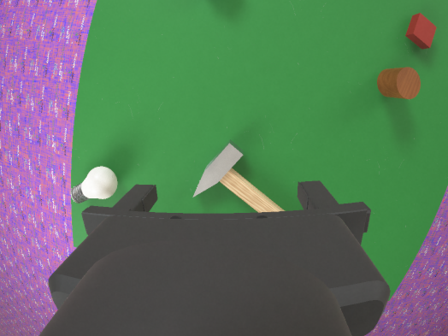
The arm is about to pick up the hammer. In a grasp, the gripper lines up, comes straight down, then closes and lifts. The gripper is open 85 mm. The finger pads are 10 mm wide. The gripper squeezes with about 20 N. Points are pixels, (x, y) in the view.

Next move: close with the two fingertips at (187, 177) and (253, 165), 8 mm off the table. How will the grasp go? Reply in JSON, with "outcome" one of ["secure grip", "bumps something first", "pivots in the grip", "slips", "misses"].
{"outcome": "secure grip"}
